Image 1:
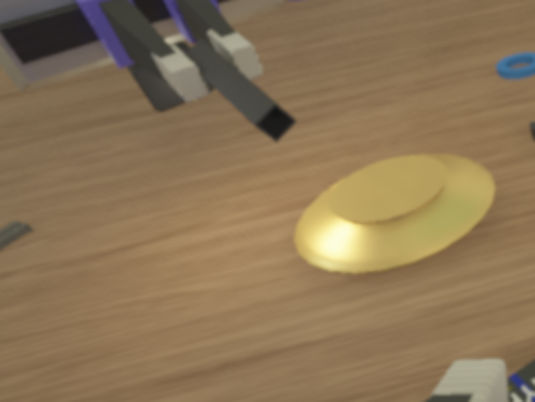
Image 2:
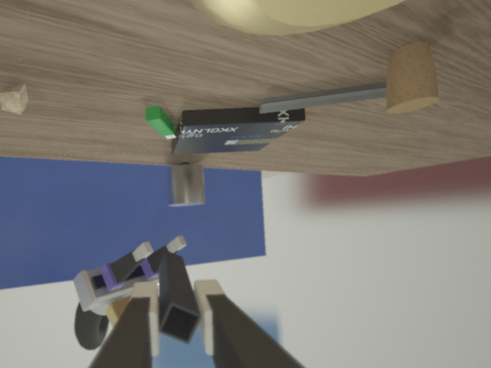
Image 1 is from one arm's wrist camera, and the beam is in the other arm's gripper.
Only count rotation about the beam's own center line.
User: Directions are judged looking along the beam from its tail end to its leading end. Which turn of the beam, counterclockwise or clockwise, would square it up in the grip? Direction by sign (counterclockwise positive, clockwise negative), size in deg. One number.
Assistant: +26

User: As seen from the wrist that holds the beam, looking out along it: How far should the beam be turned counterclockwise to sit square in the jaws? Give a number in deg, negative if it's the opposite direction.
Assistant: +26

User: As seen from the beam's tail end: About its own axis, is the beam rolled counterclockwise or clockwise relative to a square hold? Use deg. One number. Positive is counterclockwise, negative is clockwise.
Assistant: -26

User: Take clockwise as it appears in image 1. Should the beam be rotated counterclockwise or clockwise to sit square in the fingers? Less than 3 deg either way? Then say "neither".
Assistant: clockwise

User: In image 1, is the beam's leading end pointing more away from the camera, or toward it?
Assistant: toward
